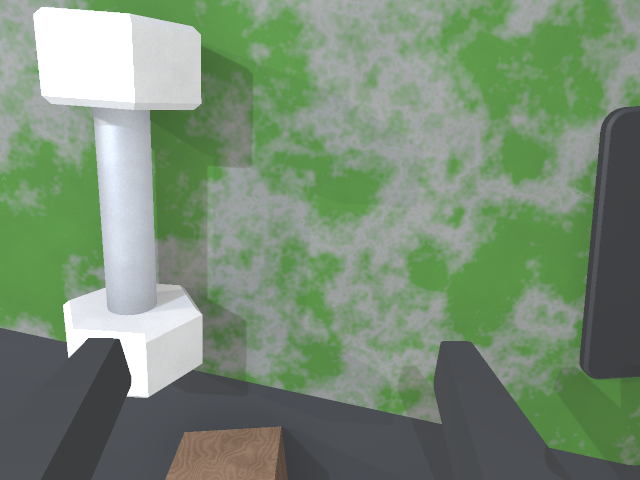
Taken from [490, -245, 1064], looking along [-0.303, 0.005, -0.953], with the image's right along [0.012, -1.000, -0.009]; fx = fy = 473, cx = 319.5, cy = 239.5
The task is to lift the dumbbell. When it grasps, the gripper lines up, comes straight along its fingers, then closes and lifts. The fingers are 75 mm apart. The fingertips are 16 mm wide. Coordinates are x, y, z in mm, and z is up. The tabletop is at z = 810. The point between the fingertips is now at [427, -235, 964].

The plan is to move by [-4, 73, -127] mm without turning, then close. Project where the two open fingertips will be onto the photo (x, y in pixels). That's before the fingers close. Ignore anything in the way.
[83, 226] and [232, 227]

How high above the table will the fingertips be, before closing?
27 mm

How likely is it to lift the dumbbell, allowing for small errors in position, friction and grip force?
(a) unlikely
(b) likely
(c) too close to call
c
